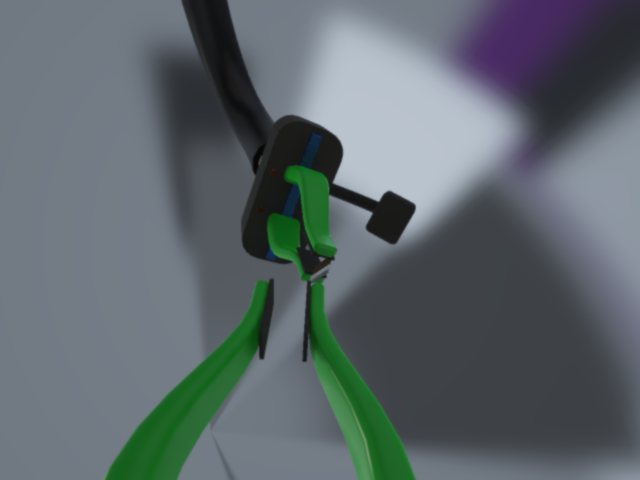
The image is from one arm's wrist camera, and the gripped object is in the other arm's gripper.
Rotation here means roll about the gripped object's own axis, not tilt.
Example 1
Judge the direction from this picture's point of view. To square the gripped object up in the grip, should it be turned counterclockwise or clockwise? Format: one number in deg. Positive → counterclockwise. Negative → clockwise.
+30.6
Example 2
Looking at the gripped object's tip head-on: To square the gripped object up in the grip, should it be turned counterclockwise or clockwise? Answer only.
counterclockwise
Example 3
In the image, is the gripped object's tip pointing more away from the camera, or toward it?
toward
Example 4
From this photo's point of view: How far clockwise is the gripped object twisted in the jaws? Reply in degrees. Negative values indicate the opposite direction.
+30.6
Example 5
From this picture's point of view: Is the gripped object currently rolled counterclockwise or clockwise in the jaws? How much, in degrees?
clockwise, 30.6°
